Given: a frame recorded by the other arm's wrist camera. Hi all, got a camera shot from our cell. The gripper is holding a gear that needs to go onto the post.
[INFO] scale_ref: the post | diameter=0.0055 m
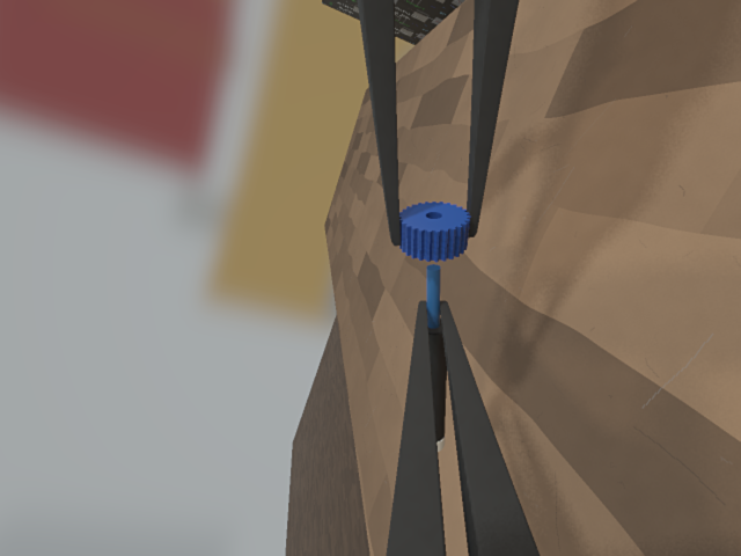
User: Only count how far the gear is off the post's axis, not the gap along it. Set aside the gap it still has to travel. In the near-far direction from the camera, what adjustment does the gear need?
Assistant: Move it nearer the camera.

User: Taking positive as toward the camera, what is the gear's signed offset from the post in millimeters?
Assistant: -1.6 mm

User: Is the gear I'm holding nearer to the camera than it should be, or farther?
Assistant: It's farther than it should be.

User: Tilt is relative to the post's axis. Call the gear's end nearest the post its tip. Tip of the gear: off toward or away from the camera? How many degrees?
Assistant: Away, 6°
